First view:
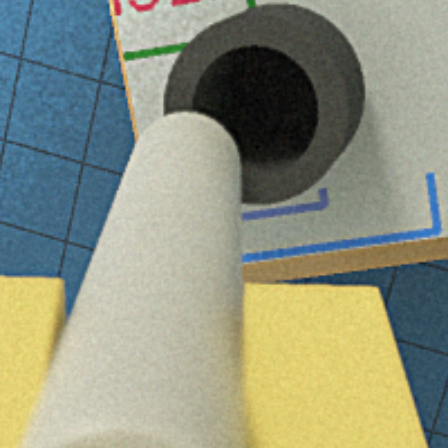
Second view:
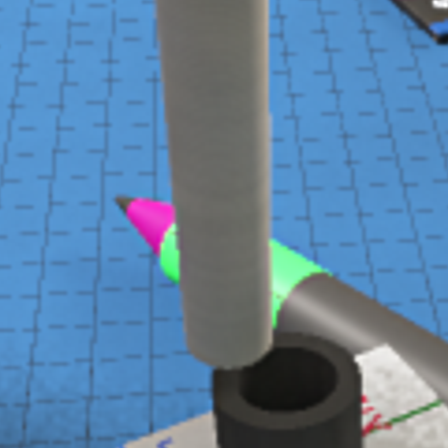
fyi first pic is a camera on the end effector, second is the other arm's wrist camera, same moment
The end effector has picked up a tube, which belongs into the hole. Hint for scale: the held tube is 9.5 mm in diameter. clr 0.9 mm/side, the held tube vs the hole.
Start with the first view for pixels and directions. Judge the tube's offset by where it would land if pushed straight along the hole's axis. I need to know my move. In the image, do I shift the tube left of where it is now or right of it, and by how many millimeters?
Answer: Right of it, 5.6 mm
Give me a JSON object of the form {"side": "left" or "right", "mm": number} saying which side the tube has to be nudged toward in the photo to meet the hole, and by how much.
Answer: {"side": "right", "mm": 5.6}
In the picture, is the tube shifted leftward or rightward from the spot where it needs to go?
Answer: It's shifted leftward.
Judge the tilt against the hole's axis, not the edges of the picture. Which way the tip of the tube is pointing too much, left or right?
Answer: It points too much to the left.
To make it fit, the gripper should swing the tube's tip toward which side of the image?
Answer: Right
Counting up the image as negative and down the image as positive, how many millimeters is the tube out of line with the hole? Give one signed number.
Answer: +4.5 mm
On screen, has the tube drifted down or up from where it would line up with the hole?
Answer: Down
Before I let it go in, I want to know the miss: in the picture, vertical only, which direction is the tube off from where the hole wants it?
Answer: Down
